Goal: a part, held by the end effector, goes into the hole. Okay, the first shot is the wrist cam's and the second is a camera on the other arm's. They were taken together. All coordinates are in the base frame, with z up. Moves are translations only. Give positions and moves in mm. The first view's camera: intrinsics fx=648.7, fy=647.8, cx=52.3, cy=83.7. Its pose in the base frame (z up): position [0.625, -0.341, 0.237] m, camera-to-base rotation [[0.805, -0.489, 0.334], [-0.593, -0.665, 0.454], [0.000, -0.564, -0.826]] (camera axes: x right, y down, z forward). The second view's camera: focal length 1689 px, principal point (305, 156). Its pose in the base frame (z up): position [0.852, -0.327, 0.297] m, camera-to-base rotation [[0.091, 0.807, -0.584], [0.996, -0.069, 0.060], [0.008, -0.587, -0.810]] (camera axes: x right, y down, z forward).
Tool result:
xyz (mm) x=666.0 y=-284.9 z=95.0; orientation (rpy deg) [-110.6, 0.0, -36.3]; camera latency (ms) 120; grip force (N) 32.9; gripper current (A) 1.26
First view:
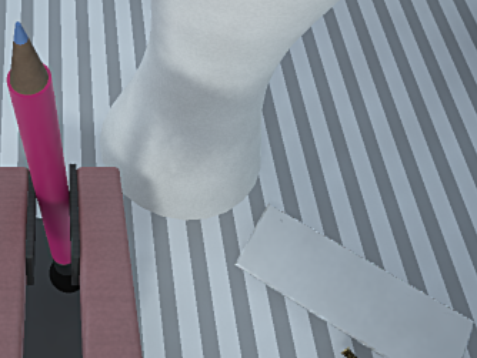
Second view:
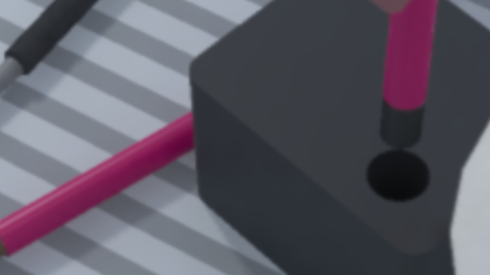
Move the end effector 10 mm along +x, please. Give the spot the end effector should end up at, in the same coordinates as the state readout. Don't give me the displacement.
x=676.0 y=-284.9 z=95.0

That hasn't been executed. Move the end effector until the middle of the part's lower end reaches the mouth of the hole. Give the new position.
x=666.9 y=-284.8 z=83.9
